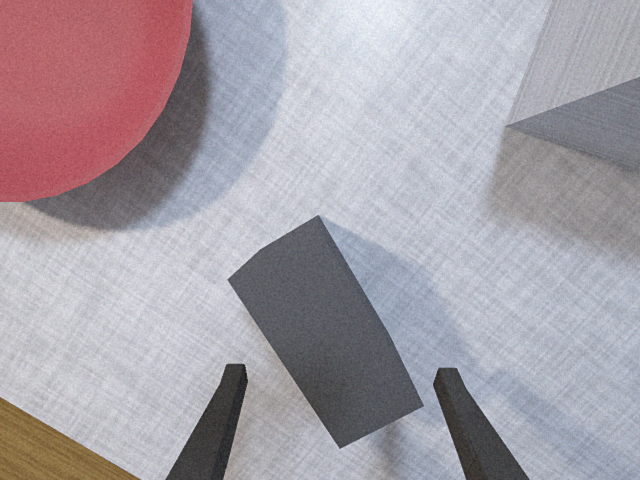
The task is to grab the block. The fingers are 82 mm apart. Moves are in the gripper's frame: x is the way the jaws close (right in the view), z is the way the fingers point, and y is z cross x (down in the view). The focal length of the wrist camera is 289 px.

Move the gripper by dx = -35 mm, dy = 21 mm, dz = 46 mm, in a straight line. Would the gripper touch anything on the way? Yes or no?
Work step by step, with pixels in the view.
Path of the gripper's tip: (340, 374) to (278, 328)
Height above the table: 47 mm to -3 mm
After 16 mm, a finger hits the block at (404, 366).
Answer: Yes
